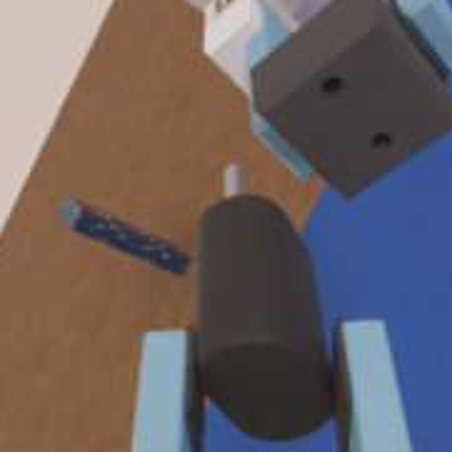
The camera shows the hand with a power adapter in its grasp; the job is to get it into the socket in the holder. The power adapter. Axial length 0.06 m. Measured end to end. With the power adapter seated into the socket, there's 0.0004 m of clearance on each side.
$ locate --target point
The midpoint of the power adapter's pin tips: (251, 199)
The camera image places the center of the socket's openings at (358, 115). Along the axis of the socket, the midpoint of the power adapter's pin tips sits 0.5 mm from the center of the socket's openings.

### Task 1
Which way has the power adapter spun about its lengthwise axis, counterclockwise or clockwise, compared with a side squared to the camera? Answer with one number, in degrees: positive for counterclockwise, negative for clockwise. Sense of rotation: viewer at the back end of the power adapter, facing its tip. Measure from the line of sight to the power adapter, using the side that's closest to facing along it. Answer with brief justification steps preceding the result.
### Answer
Across its tip, its midline runs from (244, 203) to (259, 196)
Square to the camera, that would run from (243, 200) to (260, 199)
So it's rolled about 24° counterclockwise
Answer: 24
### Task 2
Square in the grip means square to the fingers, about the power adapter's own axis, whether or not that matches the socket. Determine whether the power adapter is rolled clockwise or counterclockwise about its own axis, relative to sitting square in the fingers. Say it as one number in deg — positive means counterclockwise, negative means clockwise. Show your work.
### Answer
Across its tip, its midline runs from (244, 203) to (259, 196)
Square in the fingers, that would run from (243, 200) to (260, 199)
So it's rolled about 25° counterclockwise
Answer: 25
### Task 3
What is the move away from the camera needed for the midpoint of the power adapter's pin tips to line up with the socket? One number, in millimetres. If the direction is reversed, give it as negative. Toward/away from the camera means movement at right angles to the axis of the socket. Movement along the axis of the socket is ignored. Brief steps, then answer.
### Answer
Tip at (251, 199), socket at (358, 115)
Gap along the axis ≈ 0.5 mm
Pushed straight in, it lands at (251, 198)
Its miss has a component of 63.2 px away from the camera
Scale that way ≈ 3.54 px/mm
Offset = 63.2 / 3.54 = 17.9 mm
Answer: -17.9
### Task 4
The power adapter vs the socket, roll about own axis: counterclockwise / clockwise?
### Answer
Clockwise
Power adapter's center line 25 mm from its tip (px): (257, 268)
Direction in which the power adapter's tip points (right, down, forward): [-0.07, -0.69, 0.72]
